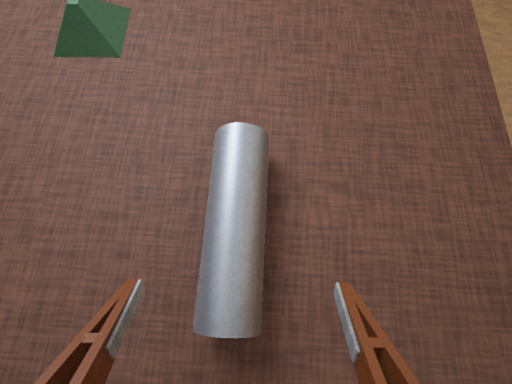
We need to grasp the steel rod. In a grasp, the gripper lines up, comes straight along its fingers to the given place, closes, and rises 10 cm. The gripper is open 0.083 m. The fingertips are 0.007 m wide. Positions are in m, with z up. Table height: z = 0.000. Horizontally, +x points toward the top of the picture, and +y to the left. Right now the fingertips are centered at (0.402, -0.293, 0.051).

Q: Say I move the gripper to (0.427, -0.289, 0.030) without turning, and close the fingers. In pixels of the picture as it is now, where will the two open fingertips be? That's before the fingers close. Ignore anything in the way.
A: (158, 235) and (312, 237)

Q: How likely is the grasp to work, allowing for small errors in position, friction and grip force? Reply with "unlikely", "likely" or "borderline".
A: unlikely

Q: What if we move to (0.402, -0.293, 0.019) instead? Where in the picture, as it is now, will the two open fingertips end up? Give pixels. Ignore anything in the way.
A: (166, 285) and (317, 288)

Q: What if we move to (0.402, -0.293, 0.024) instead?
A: (163, 284) and (320, 286)

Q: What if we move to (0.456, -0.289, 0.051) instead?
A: (149, 169) and (316, 172)

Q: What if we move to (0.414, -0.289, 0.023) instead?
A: (158, 262) and (310, 264)

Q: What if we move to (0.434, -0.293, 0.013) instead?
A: (175, 228) and (311, 230)

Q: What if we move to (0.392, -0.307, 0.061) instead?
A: (167, 312) and (380, 315)

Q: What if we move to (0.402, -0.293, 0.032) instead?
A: (158, 284) and (323, 286)
